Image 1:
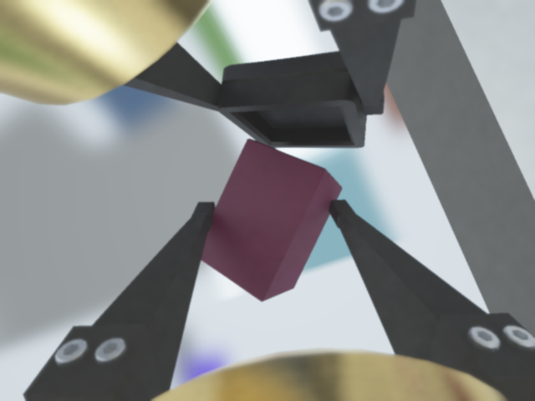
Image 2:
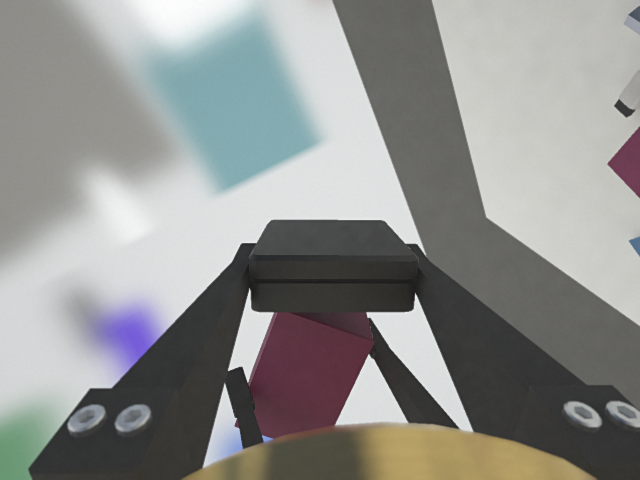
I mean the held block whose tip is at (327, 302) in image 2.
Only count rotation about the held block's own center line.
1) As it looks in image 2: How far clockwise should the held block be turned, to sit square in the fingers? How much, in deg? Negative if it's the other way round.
-28.5

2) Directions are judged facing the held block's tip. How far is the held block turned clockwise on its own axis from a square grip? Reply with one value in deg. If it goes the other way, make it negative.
28.5

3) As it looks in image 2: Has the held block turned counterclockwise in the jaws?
No

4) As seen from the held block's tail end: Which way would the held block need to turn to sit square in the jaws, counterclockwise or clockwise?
Clockwise
